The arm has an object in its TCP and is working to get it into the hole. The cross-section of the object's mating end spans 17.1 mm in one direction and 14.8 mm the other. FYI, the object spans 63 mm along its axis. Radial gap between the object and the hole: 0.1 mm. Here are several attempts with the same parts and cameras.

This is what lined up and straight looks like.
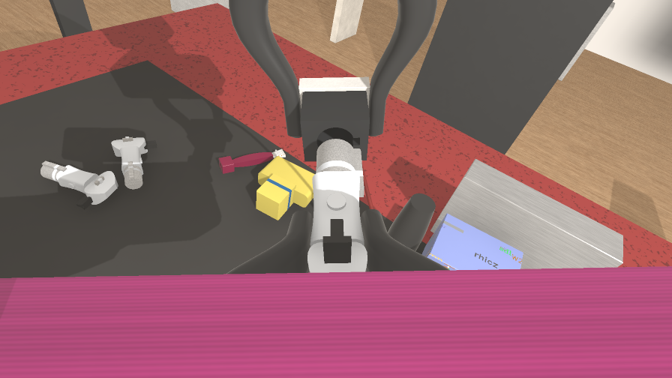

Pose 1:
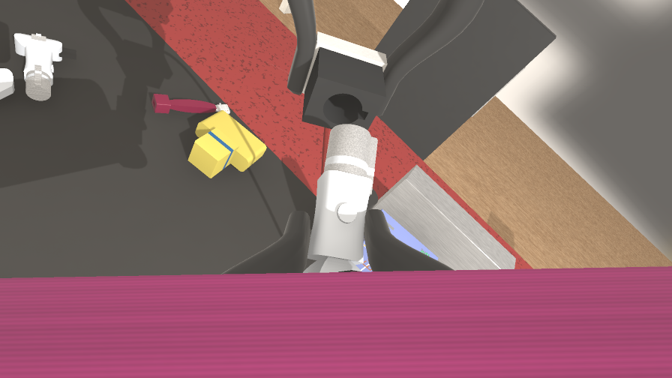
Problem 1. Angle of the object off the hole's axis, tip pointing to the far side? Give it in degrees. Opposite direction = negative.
-19.6
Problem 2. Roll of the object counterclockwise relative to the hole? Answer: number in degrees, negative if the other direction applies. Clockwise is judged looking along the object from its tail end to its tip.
1.2
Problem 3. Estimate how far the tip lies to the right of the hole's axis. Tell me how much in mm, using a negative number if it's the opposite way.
2.8
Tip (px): [350, 133]

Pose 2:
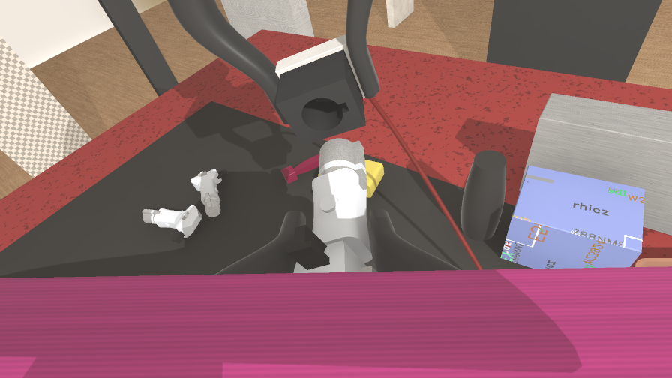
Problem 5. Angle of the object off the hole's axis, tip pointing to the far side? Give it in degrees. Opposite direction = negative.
-0.4
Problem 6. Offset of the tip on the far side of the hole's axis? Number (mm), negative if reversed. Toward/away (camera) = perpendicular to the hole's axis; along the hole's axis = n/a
14.9
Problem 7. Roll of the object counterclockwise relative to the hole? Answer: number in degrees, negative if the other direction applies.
4.3
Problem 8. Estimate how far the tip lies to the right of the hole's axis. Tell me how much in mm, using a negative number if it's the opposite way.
6.1
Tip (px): [338, 151]

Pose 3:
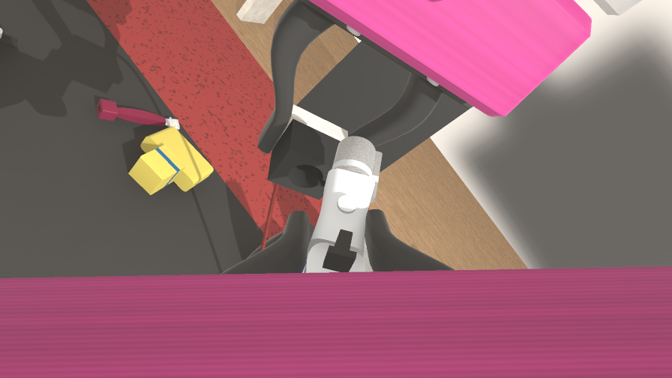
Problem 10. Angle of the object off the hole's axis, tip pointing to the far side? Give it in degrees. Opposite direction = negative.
-4.3
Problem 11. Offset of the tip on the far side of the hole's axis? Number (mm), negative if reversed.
-19.5
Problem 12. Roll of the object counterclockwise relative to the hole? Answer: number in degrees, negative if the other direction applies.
22.5
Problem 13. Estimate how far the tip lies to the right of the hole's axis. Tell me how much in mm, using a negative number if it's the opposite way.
20.8
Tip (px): [356, 149]

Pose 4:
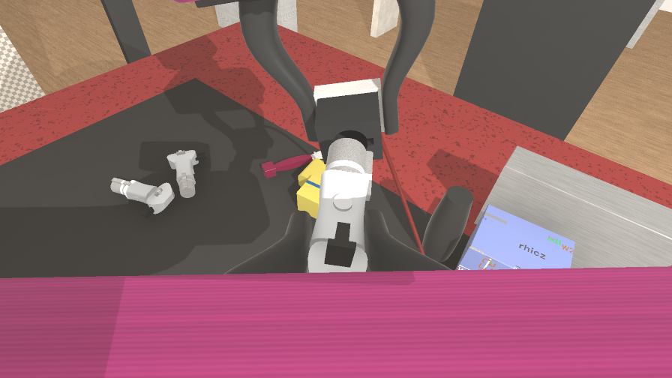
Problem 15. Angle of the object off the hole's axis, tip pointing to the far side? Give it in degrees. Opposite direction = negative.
-0.7
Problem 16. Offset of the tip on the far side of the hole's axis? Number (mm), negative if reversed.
-6.0
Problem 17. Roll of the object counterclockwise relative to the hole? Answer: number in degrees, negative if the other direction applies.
-15.3
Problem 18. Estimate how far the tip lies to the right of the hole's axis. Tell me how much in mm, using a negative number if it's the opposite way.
-1.0
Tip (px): [347, 151]

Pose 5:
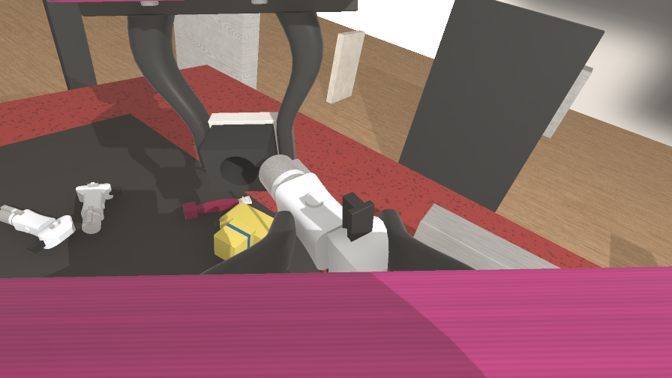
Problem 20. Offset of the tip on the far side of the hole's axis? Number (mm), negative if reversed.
-9.6
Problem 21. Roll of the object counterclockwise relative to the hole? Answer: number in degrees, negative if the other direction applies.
0.0
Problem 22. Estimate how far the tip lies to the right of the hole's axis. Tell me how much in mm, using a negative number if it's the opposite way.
13.9
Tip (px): [275, 170]

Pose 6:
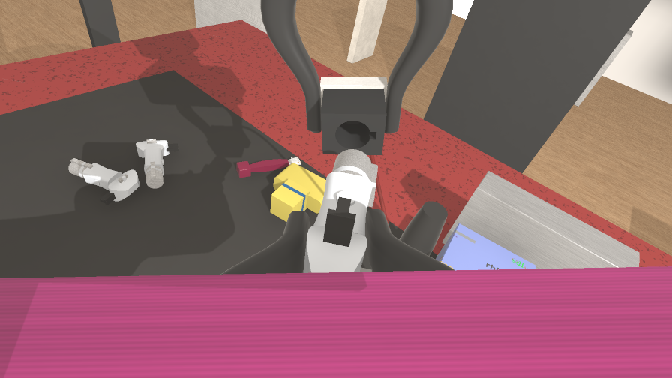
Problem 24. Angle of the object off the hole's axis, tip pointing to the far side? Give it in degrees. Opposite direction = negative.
7.5
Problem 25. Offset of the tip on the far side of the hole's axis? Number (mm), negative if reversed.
3.4
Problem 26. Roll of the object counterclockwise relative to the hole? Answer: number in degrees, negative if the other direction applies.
-7.1
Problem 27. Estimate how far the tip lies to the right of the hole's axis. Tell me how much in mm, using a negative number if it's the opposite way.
0.3
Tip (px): [353, 164]

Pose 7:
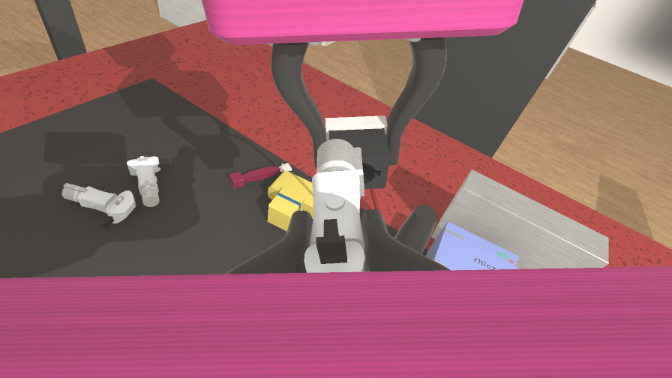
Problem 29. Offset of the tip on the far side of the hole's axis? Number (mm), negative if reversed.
-25.6
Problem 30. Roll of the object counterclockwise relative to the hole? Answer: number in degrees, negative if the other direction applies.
4.2
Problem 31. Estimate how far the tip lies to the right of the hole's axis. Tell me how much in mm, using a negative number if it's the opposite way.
-8.9
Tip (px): [336, 152]
